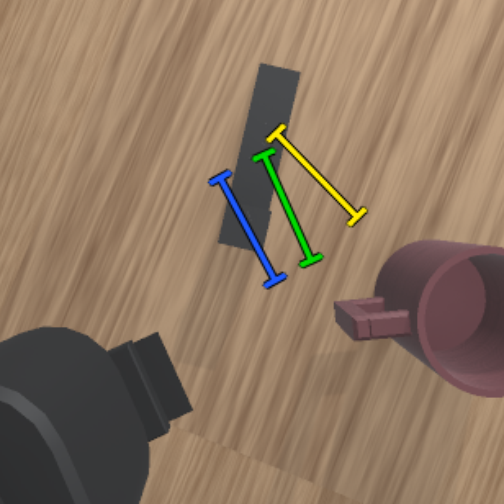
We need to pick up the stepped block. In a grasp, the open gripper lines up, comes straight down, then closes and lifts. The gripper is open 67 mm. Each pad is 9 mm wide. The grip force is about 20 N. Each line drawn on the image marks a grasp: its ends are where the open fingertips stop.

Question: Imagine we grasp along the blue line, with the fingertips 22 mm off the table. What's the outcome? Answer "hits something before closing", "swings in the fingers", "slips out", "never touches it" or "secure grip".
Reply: secure grip
